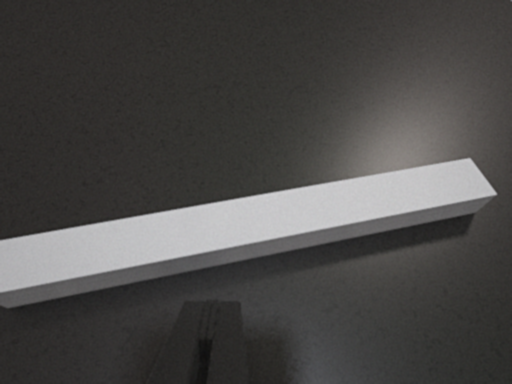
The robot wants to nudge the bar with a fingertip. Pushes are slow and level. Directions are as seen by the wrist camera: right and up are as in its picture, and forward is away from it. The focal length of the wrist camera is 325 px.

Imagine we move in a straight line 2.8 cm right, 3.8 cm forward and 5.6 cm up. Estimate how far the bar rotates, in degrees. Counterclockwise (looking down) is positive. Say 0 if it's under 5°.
-16

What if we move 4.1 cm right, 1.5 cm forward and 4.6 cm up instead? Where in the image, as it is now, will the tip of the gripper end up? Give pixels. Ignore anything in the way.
(334, 167)

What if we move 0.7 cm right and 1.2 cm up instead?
(236, 271)
